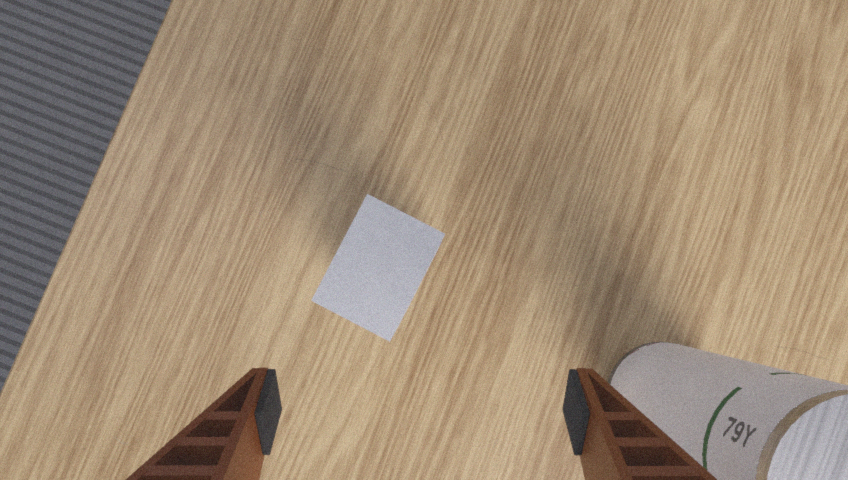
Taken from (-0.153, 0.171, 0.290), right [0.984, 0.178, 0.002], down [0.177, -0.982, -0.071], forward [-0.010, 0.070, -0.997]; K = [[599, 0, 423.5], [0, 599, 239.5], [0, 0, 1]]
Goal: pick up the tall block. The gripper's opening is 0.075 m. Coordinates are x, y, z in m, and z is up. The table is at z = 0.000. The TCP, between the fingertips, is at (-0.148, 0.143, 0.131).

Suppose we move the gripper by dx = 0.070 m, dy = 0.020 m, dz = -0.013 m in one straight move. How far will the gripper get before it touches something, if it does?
About 0.040 m

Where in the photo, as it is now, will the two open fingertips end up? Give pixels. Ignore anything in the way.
(545, 353) and (808, 353)

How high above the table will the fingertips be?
0.118 m

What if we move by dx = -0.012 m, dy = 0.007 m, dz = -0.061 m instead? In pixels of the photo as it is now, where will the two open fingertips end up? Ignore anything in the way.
(291, 333) and (496, 334)
